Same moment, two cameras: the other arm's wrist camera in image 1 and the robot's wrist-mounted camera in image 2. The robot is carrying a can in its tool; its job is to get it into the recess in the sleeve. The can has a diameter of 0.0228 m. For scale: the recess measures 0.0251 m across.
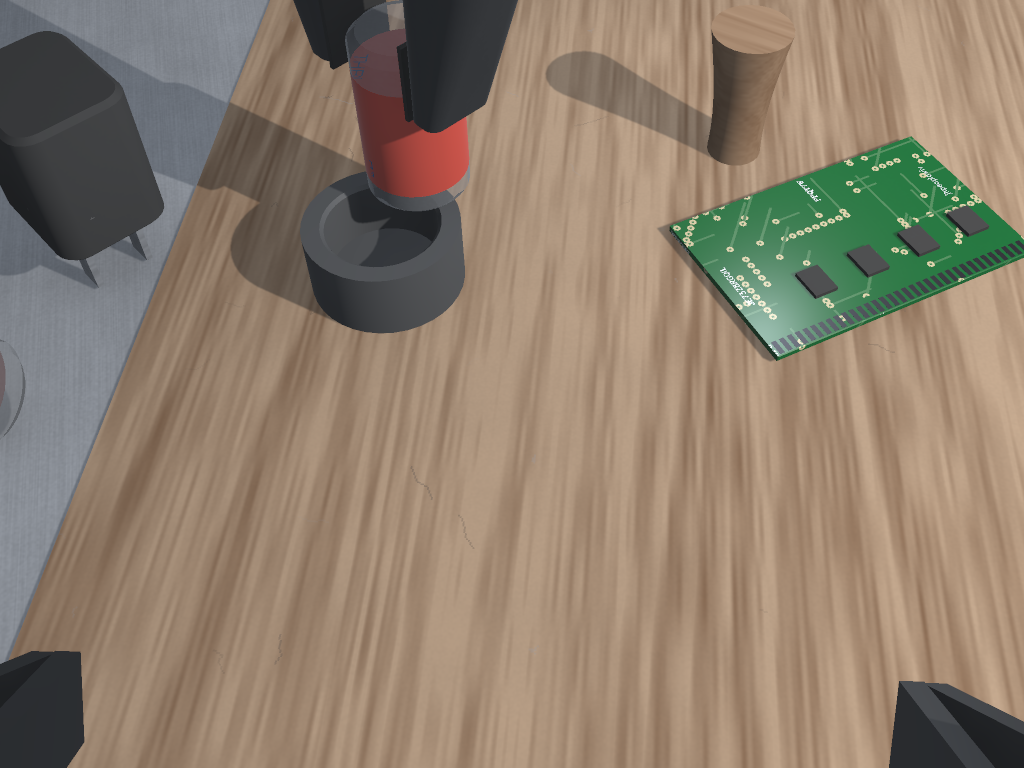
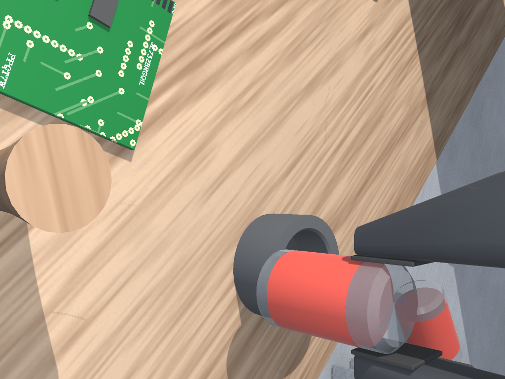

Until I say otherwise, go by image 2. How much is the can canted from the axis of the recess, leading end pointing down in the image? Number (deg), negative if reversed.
0

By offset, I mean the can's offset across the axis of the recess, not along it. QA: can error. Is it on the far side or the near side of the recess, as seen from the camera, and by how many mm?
Near side, 13.3 mm

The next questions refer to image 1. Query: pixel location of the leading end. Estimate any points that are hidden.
(419, 182)

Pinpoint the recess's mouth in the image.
(380, 222)

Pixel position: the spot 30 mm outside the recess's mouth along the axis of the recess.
(362, 111)

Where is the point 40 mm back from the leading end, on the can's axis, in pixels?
(401, 28)

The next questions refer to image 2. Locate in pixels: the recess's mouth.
(307, 269)

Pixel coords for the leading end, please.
(278, 286)

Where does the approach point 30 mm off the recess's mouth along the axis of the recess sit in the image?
(391, 280)

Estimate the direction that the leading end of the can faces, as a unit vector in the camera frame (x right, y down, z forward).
[-0.71, 0.00, 0.70]

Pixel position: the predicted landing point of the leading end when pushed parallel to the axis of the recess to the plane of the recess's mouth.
(277, 286)

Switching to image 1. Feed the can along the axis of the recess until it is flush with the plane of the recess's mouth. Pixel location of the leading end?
(419, 183)

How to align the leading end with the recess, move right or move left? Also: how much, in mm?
Left, 9.8 mm

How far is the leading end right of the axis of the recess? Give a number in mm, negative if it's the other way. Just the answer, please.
9.8
